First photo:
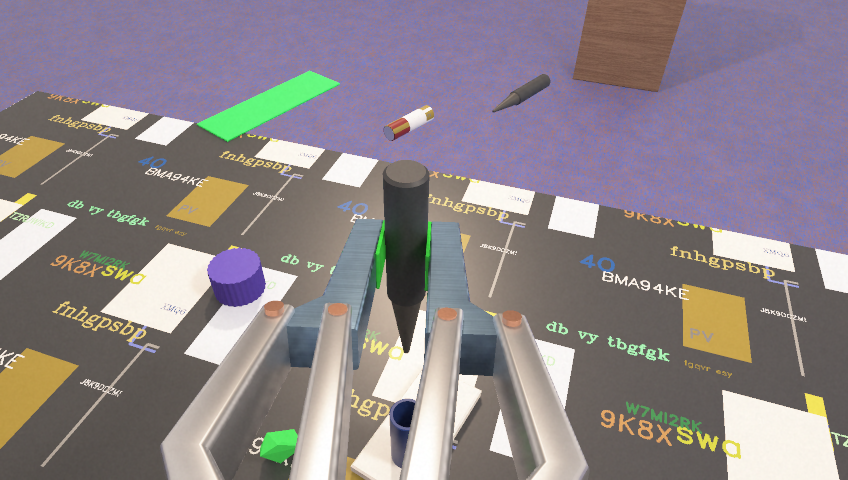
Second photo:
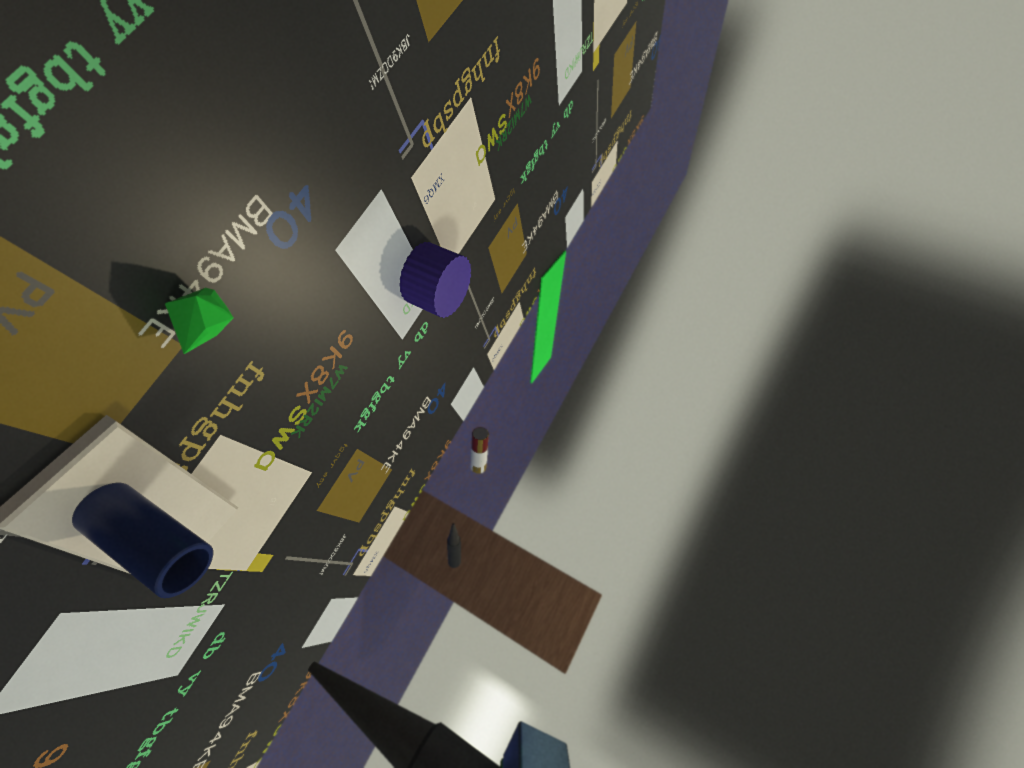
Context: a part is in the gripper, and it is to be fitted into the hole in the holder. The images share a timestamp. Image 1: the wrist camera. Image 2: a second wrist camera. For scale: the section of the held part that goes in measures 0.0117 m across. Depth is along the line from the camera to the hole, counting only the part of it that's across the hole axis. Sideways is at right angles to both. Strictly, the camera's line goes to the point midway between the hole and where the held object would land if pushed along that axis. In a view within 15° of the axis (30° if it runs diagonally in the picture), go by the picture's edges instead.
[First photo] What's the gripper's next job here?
It's lined up and straight, so slide it straight in.
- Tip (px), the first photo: [406, 351]
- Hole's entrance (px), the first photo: [407, 413]
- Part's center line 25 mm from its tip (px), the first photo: [406, 308]
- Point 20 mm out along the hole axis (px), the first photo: [407, 388]
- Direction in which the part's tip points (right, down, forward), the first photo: [-0.01, 0.74, 0.67]
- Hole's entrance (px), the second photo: [186, 570]
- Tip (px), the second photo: [311, 666]
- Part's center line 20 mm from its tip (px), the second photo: [375, 715]
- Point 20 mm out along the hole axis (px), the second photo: [238, 610]
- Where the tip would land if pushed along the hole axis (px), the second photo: [187, 570]
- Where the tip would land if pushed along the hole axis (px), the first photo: [407, 413]
